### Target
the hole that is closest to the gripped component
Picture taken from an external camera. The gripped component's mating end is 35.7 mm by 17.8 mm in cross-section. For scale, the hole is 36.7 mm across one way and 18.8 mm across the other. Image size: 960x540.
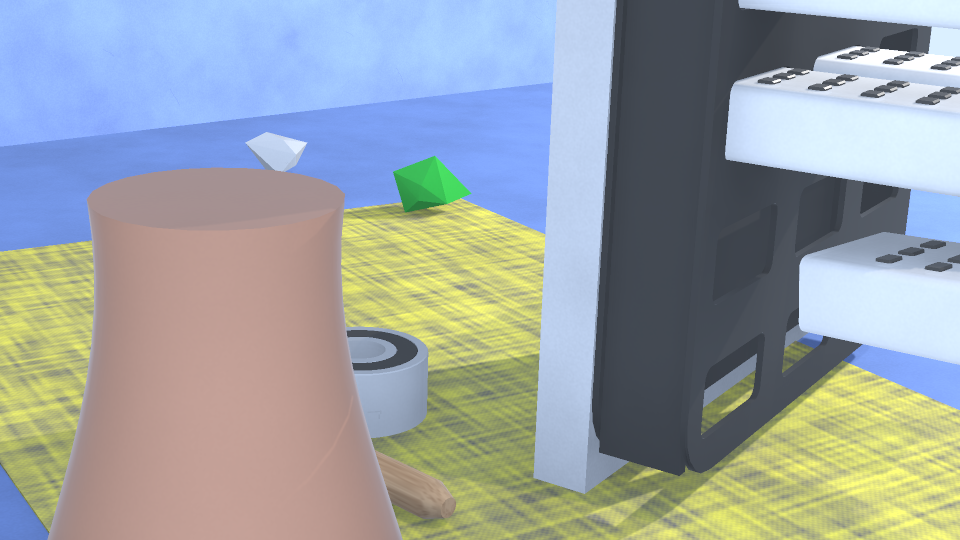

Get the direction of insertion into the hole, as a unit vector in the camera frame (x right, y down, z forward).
[-0.83, -0.19, 0.52]
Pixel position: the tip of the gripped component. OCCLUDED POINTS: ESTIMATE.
(845, 280)
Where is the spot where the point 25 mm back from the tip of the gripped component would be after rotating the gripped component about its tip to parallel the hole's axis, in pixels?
(953, 302)
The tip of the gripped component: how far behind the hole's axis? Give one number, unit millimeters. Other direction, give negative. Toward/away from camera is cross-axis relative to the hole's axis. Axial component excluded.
-2.9
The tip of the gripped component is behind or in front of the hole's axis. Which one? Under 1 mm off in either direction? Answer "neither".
in front
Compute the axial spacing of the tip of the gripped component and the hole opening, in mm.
26.1 mm
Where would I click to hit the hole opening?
(746, 252)
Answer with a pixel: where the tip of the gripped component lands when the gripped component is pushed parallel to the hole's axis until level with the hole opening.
(740, 259)
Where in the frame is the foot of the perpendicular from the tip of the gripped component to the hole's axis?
(850, 272)
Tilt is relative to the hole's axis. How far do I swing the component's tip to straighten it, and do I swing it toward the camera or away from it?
16°, toward the camera
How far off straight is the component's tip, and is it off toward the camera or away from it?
16°, away from the camera
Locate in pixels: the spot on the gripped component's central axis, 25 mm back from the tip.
(942, 297)
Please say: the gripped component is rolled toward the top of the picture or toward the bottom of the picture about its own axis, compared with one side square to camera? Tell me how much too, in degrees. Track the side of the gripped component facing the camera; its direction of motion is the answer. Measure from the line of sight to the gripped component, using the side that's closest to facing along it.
down, 17°
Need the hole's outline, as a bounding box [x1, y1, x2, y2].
[711, 200, 778, 307]
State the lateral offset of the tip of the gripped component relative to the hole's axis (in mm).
3.5 mm
